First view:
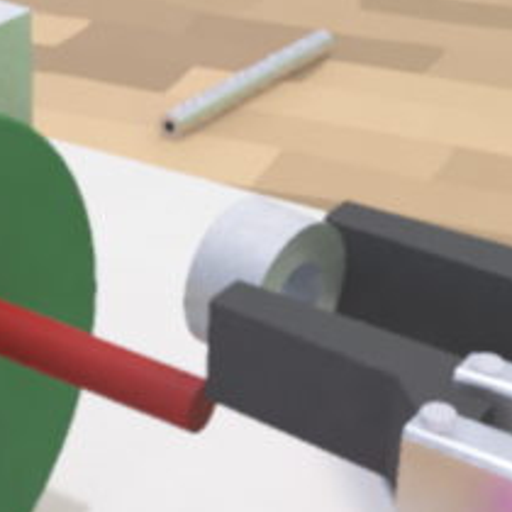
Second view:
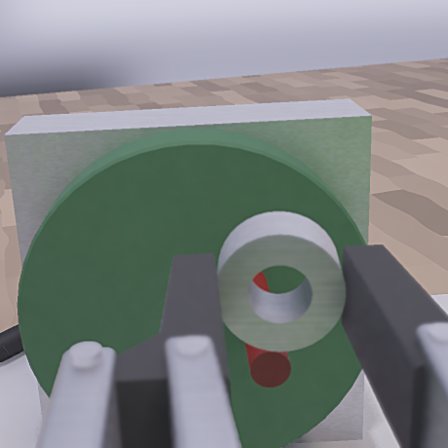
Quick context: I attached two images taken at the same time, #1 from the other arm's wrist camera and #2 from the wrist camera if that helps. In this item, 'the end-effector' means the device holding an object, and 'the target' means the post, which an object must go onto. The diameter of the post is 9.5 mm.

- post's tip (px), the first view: [202, 407]
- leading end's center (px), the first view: [232, 269]
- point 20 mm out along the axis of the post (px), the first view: [305, 448]
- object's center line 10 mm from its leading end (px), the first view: [282, 291]
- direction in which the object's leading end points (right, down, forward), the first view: [-0.79, -0.31, 0.53]
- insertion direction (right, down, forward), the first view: [-0.85, -0.26, 0.47]
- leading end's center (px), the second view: [278, 267]
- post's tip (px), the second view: [270, 369]
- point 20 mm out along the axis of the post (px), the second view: [282, 420]
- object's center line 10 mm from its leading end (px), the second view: [279, 287]
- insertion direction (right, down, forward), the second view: [-0.02, -0.32, 0.95]
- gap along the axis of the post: 4 mm
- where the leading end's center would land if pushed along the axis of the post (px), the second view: [275, 261]
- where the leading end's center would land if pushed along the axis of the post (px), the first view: [214, 263]

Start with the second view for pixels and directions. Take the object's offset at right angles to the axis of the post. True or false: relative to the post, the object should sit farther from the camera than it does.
True

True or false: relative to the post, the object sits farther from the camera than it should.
False

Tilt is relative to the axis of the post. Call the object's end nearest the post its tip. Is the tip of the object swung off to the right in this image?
Yes.

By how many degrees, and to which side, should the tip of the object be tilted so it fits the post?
5.8° to the left

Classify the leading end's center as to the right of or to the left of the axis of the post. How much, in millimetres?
right, 8 mm

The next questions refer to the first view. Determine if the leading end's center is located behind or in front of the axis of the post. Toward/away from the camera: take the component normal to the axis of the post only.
in front

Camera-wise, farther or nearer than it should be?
Nearer
